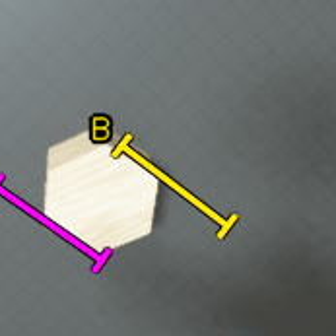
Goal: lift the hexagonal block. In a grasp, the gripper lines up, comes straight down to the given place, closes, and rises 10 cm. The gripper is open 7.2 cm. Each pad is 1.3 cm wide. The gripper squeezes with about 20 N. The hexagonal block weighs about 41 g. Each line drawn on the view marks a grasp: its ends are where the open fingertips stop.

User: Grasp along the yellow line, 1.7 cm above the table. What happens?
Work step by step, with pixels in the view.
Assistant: Open fingertips: [121, 145] and [227, 226]
Way in: a finger hits the hexagonal block at [110, 159].
Answer: A finger hits the hexagonal block on the way in.
